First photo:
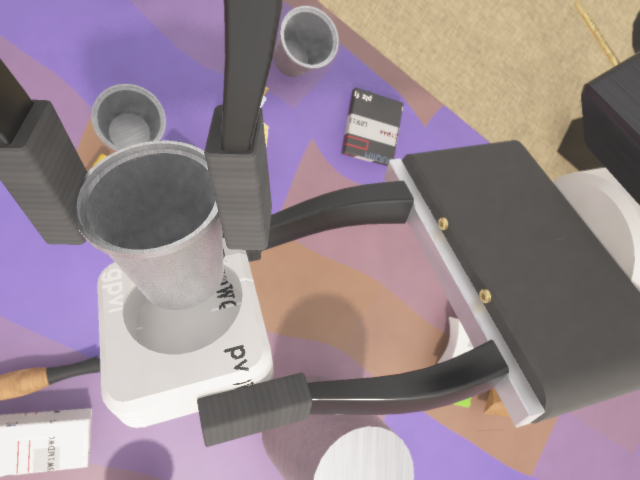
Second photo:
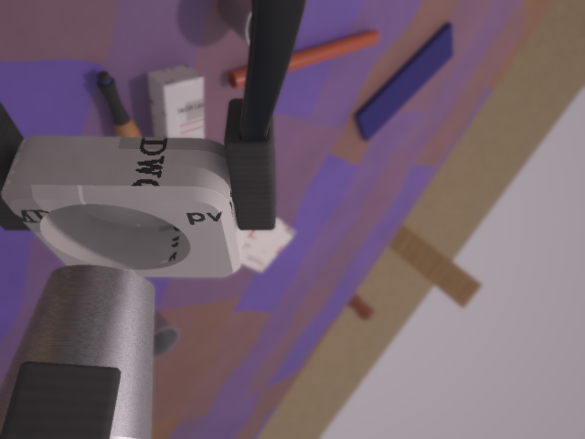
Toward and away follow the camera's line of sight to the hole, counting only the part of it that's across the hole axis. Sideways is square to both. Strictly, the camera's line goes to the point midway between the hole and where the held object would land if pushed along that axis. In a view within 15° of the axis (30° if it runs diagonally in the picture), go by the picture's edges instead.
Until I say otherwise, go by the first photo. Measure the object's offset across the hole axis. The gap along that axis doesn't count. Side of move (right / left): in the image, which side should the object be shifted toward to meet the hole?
Left
